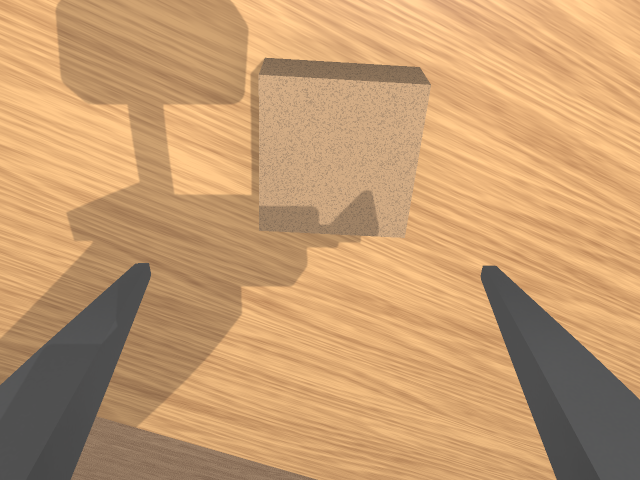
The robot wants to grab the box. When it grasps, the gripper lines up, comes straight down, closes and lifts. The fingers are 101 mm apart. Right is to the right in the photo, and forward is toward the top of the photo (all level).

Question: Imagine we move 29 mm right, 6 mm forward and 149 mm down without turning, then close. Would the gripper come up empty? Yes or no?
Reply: Yes

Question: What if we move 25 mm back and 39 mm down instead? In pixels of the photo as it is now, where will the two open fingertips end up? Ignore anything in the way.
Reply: (188, 262) and (444, 264)

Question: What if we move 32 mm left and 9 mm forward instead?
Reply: (35, 244) and (377, 246)

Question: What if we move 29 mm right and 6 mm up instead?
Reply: (242, 280) and (584, 282)

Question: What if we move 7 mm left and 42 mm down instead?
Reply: (162, 202) and (433, 204)

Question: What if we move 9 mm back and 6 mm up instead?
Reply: (149, 304) and (482, 306)

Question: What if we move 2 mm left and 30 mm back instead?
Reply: (158, 341) and (459, 343)

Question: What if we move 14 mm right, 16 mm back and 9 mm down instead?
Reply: (207, 292) and (509, 294)

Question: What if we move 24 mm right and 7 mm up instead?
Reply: (225, 282) and (569, 284)
